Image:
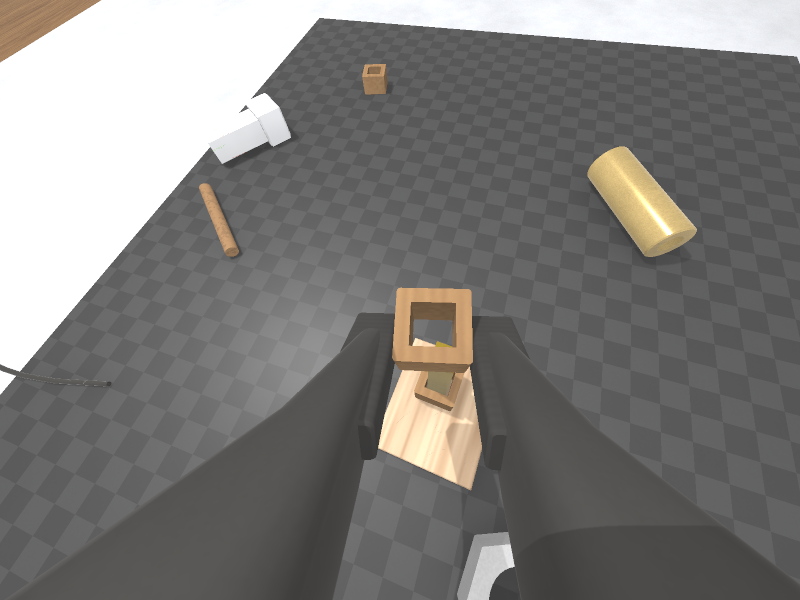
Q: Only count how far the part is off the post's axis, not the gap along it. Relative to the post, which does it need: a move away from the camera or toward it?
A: away
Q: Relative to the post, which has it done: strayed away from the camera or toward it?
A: toward
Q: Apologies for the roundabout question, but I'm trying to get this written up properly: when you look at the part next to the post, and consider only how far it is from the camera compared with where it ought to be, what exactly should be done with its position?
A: Move it farther from the camera
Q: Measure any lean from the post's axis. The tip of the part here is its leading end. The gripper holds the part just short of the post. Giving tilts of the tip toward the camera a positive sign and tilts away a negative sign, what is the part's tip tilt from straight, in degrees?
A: -6°
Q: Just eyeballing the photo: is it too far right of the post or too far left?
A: It's too far left.
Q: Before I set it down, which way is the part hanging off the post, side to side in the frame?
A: Left
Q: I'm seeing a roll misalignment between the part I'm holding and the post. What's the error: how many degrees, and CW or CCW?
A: 18° CCW
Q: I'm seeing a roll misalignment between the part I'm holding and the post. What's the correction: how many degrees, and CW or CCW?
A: 18° CW
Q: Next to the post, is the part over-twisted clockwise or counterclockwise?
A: counterclockwise
